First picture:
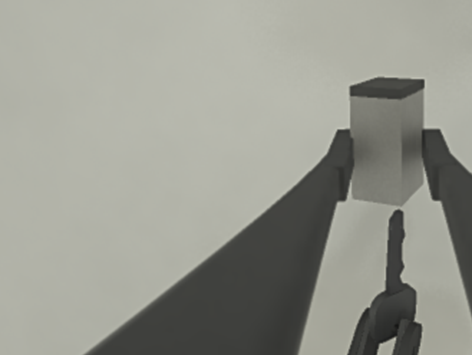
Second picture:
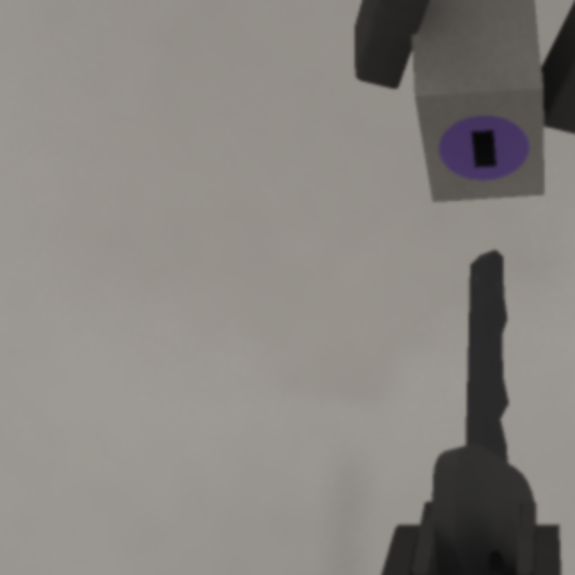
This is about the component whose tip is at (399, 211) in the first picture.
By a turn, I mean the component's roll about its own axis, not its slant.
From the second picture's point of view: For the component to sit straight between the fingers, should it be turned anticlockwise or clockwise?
clockwise
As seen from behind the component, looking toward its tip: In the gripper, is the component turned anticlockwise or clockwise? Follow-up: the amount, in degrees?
31.0° anticlockwise
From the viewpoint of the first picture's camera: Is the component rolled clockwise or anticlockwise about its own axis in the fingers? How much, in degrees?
31.0° clockwise
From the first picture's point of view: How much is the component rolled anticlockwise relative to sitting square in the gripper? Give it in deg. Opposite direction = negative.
-31.0
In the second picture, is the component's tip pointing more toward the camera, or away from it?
away
